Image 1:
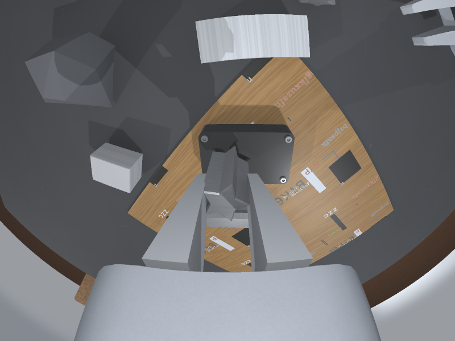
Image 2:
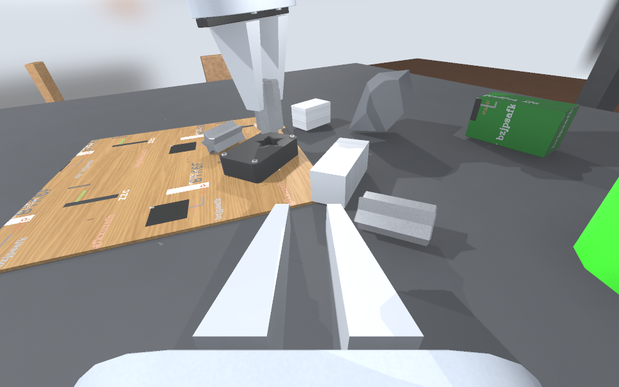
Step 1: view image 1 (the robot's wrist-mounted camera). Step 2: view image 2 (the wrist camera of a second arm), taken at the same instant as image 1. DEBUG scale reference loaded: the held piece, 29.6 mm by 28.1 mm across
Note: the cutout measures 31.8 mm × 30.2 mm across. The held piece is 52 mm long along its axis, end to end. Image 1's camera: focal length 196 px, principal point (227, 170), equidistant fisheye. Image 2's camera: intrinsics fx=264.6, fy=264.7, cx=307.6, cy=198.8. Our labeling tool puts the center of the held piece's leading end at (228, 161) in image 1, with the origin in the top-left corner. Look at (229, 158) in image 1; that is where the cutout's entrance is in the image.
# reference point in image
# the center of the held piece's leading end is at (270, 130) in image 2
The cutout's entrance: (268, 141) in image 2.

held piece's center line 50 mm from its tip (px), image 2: (264, 82)

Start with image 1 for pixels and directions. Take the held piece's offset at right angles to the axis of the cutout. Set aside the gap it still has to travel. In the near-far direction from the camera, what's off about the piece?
It's too near the camera.
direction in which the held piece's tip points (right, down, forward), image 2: [0.05, 0.82, 0.56]
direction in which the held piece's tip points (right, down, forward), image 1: [0.06, -0.53, 0.85]

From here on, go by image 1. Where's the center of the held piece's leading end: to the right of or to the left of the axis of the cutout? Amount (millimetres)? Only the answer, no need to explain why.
left, 0.5 mm
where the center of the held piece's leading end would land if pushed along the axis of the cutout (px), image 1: (229, 153)
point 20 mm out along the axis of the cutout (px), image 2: (266, 124)
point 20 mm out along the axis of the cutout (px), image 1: (228, 170)

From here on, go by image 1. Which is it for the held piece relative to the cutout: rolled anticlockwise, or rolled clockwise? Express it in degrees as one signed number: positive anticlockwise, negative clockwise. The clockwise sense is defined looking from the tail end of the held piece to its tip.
-1.8
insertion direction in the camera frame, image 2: [0.05, 0.82, 0.56]
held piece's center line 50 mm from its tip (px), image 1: (223, 203)
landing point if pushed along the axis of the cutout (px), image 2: (272, 141)
